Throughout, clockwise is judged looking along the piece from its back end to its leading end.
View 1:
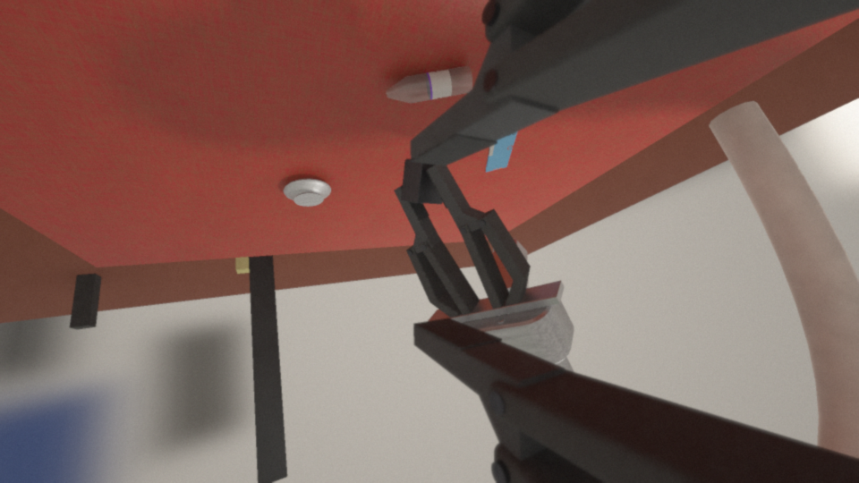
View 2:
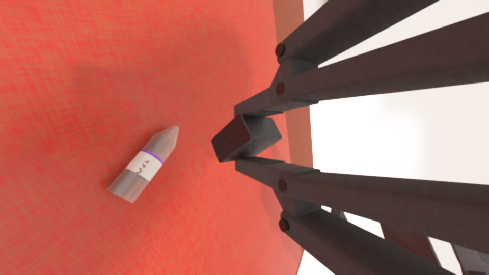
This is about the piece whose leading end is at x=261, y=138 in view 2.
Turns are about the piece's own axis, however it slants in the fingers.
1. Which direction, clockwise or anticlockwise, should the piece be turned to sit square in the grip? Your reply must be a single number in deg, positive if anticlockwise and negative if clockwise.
-29
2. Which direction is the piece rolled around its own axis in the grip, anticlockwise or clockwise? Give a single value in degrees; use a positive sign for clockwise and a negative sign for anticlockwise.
-29
